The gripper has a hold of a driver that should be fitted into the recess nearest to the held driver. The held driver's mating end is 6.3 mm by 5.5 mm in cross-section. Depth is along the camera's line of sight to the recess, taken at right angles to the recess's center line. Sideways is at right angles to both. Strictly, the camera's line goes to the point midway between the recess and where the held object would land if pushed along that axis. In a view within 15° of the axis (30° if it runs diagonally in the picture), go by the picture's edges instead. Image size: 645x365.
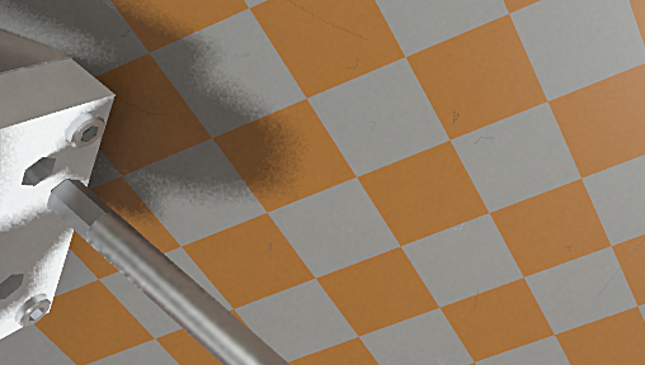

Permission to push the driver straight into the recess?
Yes. It's lined up and straight, so guide it straight in.
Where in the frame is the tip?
(61, 191)
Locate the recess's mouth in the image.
(38, 171)
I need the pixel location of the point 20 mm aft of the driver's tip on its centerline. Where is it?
(143, 264)
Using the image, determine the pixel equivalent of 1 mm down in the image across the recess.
6.4
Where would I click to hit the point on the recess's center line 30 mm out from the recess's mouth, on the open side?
(161, 281)
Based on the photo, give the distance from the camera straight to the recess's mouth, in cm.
14.9 cm
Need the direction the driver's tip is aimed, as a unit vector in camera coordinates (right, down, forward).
[-0.79, -0.56, 0.25]
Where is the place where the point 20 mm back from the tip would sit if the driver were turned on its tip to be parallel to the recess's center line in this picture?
(143, 264)
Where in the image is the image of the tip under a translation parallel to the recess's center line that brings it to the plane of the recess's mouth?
(39, 171)
